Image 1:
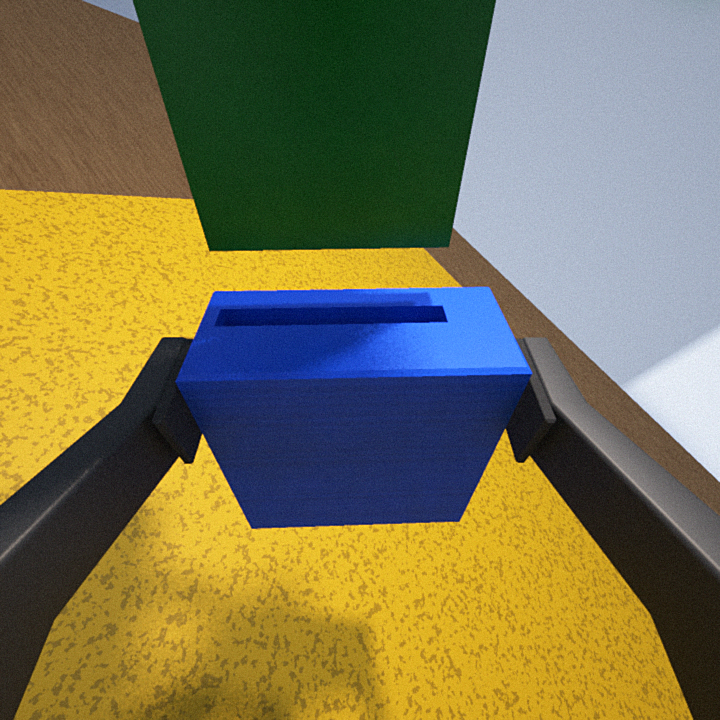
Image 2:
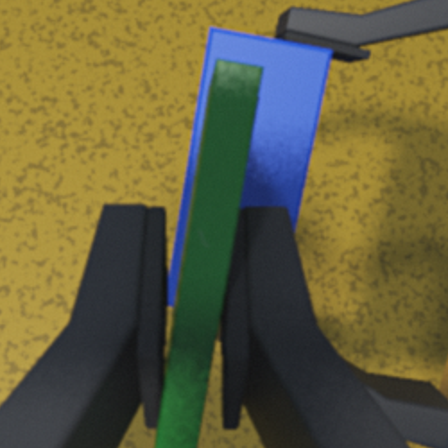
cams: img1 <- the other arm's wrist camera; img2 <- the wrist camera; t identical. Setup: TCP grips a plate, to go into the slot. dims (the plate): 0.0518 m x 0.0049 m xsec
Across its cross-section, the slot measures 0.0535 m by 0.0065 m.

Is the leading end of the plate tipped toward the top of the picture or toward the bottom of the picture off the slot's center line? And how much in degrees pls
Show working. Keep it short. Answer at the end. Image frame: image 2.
Leading end at (200, 202)
50 mm back along its center line: (200, 243)
If it were straight, that would be at (200, 243)
The difference has a component of 0.0 px toward the top of the picture
At about 6.05 px/mm, that's 0.0 / 6.05 = 0.0 mm
Its back end leans asin(0.0 / 50) = 0° that way
Final answer: 0°

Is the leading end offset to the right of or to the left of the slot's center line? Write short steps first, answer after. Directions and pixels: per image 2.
Leading end at (200, 202), slot at (227, 200)
Gap along the axis ≈ 14.2 mm
Pushed straight in, it lands at (200, 195)
Its miss has a component of 27.5 px left
Scale that way ≈ 3.9 px/mm
Offset = 27.5 / 3.9 = 7.1 mm
Final answer: Left

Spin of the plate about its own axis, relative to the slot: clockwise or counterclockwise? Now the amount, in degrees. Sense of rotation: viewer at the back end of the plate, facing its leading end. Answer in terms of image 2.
1° counterclockwise

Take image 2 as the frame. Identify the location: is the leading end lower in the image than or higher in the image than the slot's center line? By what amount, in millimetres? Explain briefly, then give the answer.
Leading end at (200, 202), slot at (227, 200)
Gap along the axis ≈ 14.2 mm
Pushed straight in, it lands at (200, 195)
Its miss has a component of 5.5 px toward the top of the picture
Scale that way ≈ 3.89 px/mm
Offset = 5.5 / 3.89 = 1.4 mm
Final answer: 1.4 mm higher

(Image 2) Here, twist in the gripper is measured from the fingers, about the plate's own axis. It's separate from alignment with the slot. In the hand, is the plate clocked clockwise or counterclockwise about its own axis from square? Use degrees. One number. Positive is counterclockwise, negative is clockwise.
-8
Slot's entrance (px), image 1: (332, 315)
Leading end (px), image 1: (330, 244)
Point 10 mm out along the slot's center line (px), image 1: (330, 278)
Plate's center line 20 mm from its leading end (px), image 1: (325, 143)
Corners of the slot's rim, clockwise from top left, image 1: (220, 309), (442, 305), (448, 322), (213, 326)
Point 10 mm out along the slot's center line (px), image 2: (229, 206)
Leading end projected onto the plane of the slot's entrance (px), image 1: (333, 297)
